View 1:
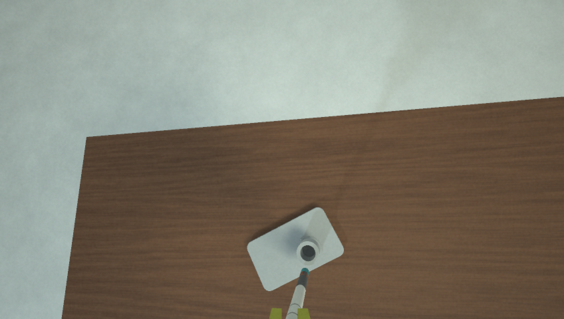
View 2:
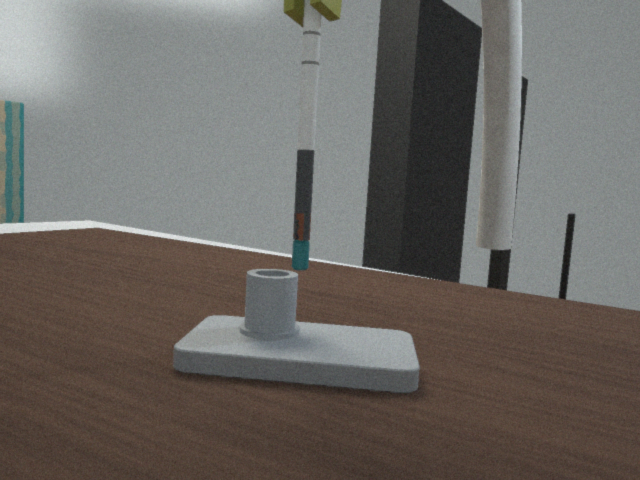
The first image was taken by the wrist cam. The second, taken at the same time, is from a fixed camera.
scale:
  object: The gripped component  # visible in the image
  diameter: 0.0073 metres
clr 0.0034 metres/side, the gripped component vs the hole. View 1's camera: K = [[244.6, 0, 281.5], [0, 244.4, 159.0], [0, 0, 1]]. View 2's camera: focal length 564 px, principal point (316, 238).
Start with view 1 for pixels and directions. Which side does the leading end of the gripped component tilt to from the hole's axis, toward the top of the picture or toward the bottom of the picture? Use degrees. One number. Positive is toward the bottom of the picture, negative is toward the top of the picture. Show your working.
Leading end at (305, 271)
50 mm back along its center line: (300, 289)
If it were straight, that would be at (299, 289)
The difference has a component of 0.1 px toward the bottom of the picture
At about 1.52 px/mm, that's 0.1 / 1.52 = 0.1 mm
Its rear end leans asin(0.1 / 50) = 0° that way
Answer: 0

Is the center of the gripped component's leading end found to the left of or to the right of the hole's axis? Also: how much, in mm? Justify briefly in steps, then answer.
Leading end at (305, 271), hole at (307, 253)
Gap along the axis ≈ 0.2 mm
Pushed straight in, it lands at (305, 271)
Its miss has a component of 3.0 px to the left
Scale that way ≈ 1.09 px/mm
Offset = 3.0 / 1.09 = 2.8 mm
Answer: 2.8 mm left

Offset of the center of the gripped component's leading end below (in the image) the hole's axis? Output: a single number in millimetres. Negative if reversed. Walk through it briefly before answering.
Leading end at (305, 271), hole at (307, 253)
Gap along the axis ≈ 0.2 mm
Pushed straight in, it lands at (305, 271)
Its miss has a component of 18.5 px toward the bottom of the picture
Scale that way ≈ 1.16 px/mm
Offset = 18.5 / 1.16 = 15.9 mm
Answer: 15.9

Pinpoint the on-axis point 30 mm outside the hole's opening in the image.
(305, 259)

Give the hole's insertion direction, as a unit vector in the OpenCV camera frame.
[0.17, 0.19, 0.97]

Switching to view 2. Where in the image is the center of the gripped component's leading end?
(299, 269)

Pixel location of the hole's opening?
(272, 273)

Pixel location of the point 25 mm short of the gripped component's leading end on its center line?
(302, 212)

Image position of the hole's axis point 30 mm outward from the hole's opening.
(276, 200)

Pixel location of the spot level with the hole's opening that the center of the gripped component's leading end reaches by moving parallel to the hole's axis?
(299, 269)
